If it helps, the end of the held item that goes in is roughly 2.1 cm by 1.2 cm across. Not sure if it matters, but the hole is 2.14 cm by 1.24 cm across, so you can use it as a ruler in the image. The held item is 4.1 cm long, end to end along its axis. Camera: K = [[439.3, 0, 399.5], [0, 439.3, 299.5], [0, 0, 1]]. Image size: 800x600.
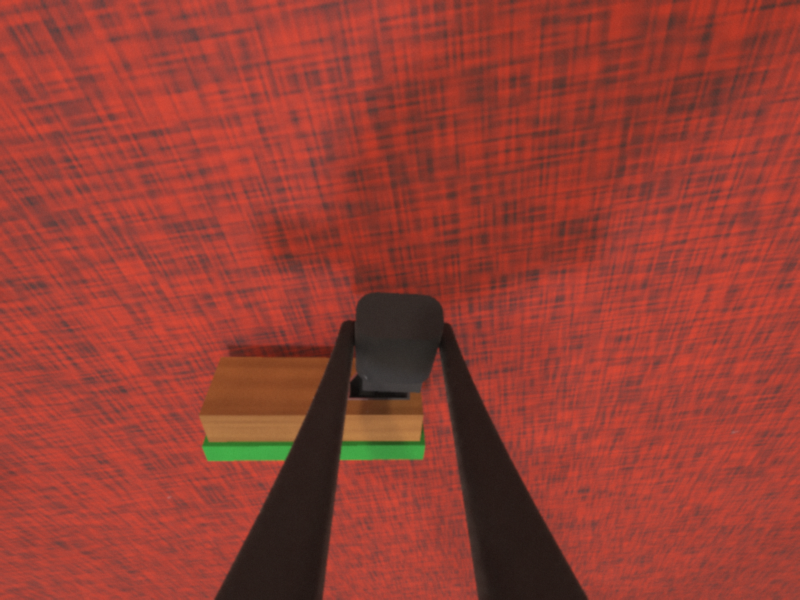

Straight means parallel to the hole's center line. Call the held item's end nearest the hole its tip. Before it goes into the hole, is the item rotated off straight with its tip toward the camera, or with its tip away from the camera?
It's rotated with its tip away from the camera.
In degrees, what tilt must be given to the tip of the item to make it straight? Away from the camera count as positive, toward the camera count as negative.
-15.3°
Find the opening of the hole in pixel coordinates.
[378, 384]
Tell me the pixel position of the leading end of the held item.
[391, 376]
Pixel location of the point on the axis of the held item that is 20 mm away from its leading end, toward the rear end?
[395, 350]
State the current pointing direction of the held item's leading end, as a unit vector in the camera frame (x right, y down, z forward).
[-0.08, 0.58, 0.81]
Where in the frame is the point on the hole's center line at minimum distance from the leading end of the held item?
[378, 377]
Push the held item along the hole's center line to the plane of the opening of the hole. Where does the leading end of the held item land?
[391, 384]
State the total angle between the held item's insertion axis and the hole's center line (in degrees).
15.4
